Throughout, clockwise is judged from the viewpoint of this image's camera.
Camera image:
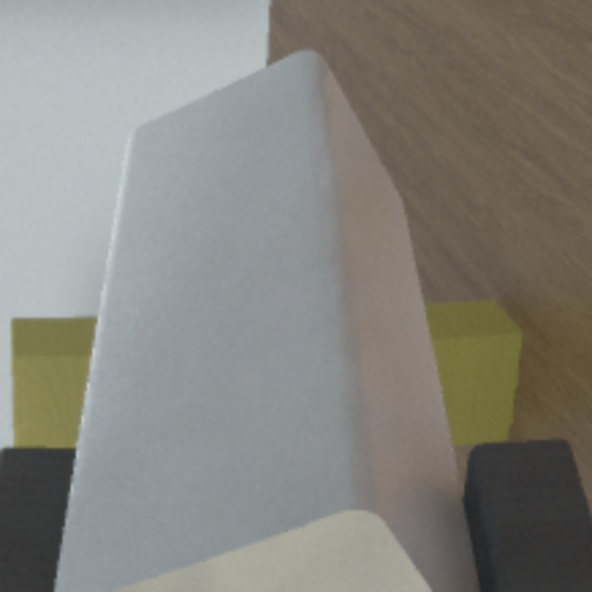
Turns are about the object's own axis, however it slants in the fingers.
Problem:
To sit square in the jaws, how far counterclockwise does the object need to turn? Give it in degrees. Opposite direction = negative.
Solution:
-27

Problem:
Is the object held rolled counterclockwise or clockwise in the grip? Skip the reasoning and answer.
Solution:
counterclockwise
